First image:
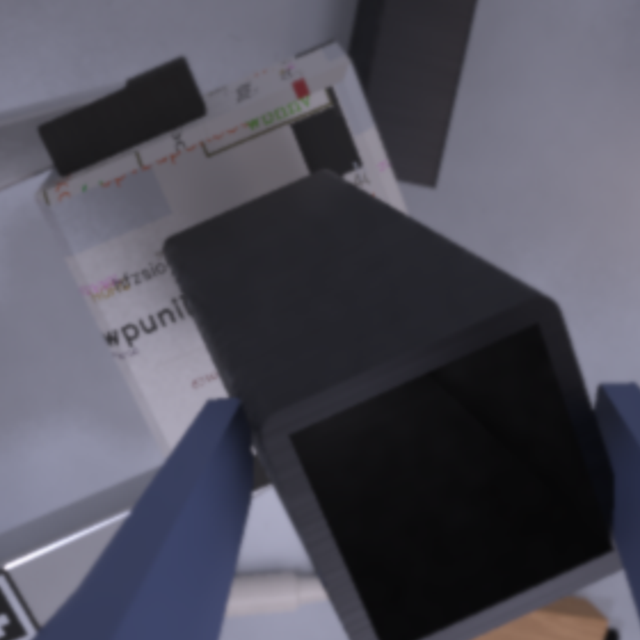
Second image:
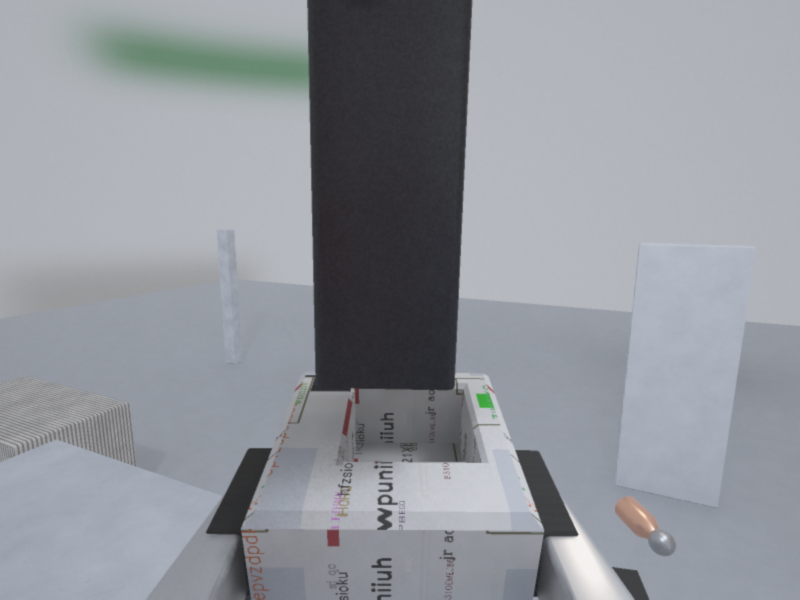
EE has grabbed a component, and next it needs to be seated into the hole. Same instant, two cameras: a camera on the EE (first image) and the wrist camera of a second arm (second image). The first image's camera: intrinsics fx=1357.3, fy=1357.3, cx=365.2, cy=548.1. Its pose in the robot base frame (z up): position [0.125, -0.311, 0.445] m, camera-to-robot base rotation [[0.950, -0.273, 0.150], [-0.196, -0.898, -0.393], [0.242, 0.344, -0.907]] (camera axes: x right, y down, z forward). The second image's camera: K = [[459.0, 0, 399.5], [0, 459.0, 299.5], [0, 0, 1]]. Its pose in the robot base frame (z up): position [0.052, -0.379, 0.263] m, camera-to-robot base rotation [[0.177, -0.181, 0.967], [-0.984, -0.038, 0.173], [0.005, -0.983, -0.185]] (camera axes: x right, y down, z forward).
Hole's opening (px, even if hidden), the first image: [289, 301]
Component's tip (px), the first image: [281, 289]
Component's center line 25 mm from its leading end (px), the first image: [310, 323]
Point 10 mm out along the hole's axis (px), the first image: [291, 317]
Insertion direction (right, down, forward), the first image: [-0.08, -0.42, 0.90]
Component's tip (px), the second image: [387, 364]
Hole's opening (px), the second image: [410, 417]
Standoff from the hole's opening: 14.6 mm
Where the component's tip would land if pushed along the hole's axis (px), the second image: [386, 415]
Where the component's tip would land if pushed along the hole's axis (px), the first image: [279, 268]
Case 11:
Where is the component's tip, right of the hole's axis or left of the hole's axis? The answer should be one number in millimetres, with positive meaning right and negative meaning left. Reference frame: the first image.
-1.7
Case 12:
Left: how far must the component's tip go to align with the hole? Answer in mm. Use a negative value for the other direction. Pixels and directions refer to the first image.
-1.7
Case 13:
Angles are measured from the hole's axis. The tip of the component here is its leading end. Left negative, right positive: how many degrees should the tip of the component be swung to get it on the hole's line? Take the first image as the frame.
8°
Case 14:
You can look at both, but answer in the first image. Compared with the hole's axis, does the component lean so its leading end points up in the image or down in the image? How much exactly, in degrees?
3 deg down
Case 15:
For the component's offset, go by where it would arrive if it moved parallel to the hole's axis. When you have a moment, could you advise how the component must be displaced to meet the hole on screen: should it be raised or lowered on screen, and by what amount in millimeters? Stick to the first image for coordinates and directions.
Lowered, 5.9 mm
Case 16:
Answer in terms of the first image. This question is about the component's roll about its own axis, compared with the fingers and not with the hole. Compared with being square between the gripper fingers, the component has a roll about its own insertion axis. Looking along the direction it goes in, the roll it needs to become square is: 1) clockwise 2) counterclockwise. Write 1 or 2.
1
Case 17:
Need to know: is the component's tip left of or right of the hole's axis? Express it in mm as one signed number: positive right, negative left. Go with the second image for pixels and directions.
-6.1
